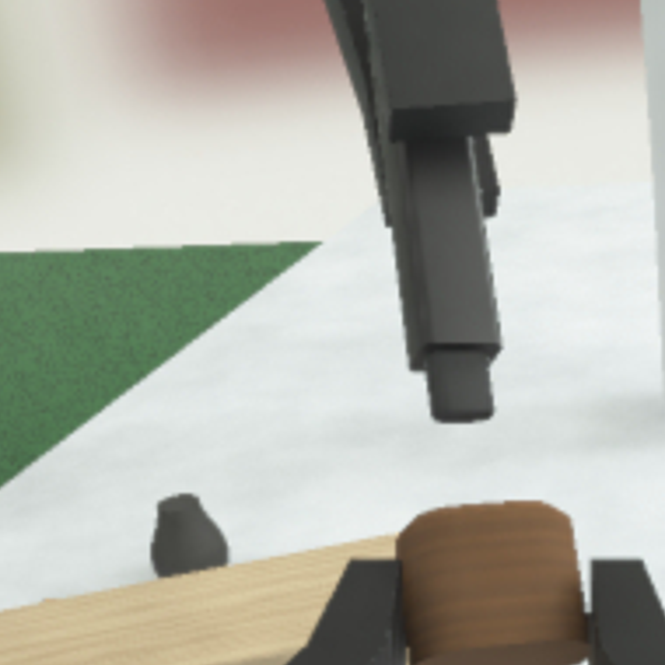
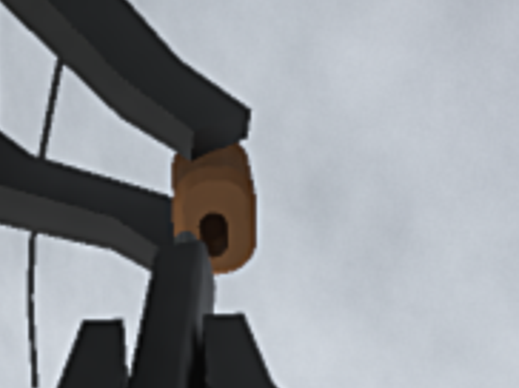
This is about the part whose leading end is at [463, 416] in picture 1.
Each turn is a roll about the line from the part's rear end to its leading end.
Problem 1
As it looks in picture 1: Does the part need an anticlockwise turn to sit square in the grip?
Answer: yes
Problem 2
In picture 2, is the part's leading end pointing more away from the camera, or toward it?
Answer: away
